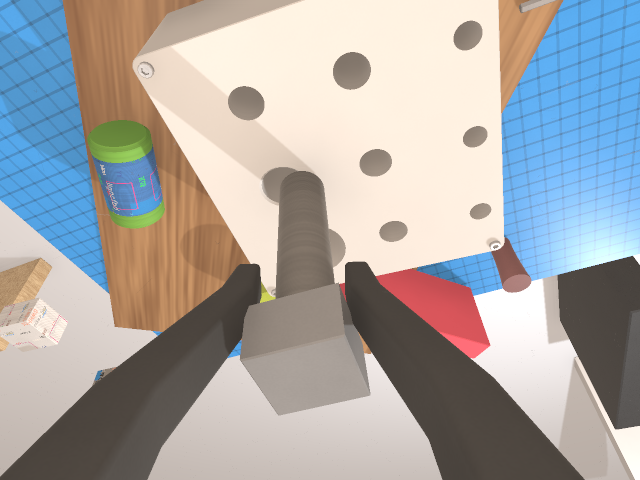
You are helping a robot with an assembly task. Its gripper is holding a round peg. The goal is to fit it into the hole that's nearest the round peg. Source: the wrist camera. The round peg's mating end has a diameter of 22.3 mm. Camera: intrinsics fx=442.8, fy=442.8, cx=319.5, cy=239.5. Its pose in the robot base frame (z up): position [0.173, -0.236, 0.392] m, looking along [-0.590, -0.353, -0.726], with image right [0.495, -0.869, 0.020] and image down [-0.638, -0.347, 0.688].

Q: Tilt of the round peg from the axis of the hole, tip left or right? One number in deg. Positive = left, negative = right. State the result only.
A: 1
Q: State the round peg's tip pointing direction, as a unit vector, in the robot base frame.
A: [-0.10, -0.02, -0.99]
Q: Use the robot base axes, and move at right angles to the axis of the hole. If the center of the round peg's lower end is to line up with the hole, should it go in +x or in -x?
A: -x
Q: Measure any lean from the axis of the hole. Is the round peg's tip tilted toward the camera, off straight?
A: No.
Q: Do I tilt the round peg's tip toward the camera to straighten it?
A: Yes.
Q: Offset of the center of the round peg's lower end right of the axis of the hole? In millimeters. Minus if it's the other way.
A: 9.1
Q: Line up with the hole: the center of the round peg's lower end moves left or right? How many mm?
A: left, 9.1 mm
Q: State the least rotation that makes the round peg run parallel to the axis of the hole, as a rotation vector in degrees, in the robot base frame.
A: [1, -6, 0]
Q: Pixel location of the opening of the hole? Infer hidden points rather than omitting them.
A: (284, 187)
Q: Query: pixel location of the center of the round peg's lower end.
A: (302, 188)
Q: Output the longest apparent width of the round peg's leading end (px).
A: 37 px
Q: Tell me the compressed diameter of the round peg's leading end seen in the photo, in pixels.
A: 32 px
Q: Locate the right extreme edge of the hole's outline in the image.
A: (306, 188)
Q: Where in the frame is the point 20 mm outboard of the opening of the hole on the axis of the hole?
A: (282, 212)
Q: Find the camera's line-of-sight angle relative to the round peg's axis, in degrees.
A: 31°
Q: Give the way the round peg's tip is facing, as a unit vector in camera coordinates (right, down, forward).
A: [-0.05, -0.61, 0.79]
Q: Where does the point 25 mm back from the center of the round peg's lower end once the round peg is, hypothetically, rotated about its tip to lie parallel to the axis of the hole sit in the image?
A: (301, 221)
